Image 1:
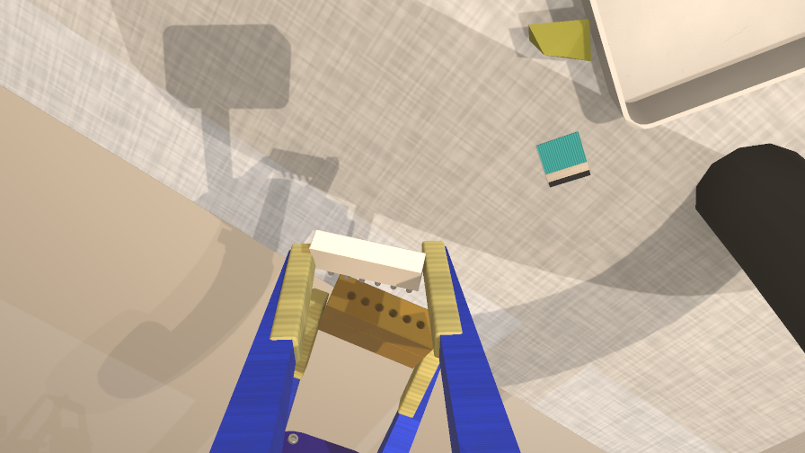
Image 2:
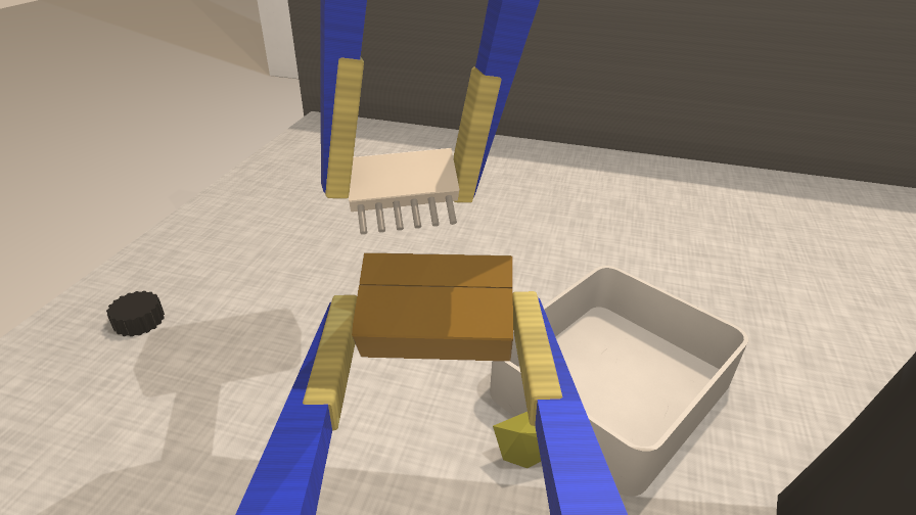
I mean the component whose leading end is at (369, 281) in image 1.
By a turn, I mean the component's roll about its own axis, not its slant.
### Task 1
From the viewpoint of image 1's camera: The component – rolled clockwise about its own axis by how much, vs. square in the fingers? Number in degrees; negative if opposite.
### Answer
15

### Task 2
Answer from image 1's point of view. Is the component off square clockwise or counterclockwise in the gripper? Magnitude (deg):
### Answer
Clockwise, 15°

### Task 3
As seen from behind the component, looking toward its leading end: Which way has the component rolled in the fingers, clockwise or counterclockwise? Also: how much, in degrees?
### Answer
Clockwise, 15°

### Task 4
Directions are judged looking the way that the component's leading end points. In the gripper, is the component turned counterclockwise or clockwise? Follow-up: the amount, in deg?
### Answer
Clockwise, 15°
